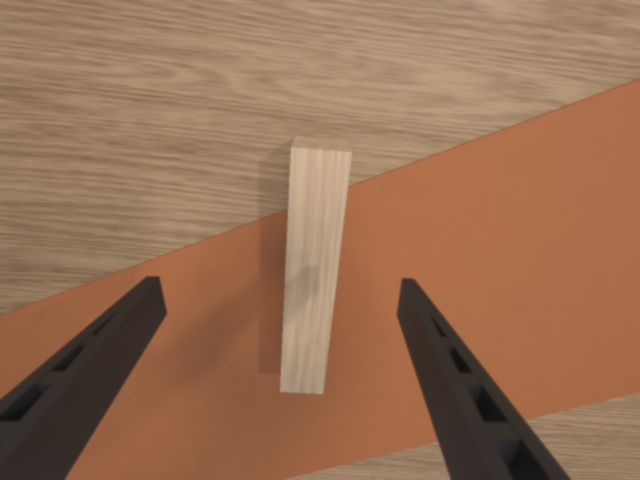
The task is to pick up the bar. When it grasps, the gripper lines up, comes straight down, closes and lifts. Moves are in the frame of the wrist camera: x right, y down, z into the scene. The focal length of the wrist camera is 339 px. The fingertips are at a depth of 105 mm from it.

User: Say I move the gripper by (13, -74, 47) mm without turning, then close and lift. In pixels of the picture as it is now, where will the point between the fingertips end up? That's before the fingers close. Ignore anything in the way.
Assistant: (322, 114)

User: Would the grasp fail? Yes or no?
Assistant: Yes

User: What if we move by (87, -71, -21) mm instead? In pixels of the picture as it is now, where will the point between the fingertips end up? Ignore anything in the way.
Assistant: (620, 26)

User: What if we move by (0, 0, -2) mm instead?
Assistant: (281, 297)
